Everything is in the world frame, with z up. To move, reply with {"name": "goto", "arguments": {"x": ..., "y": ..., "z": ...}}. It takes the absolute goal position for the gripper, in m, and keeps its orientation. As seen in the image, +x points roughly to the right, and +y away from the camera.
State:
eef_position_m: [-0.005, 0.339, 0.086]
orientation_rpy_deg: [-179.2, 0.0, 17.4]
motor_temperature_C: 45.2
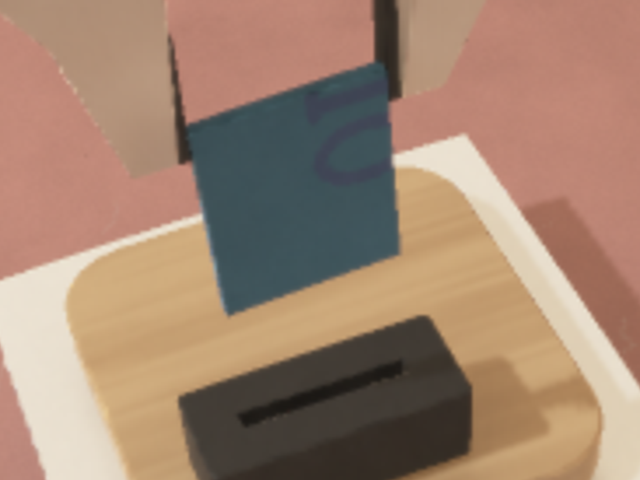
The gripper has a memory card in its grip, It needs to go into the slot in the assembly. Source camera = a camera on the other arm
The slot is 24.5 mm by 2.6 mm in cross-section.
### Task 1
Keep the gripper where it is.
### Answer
{"name": "goto", "arguments": {"x": -0.005, "y": 0.339, "z": 0.086}}
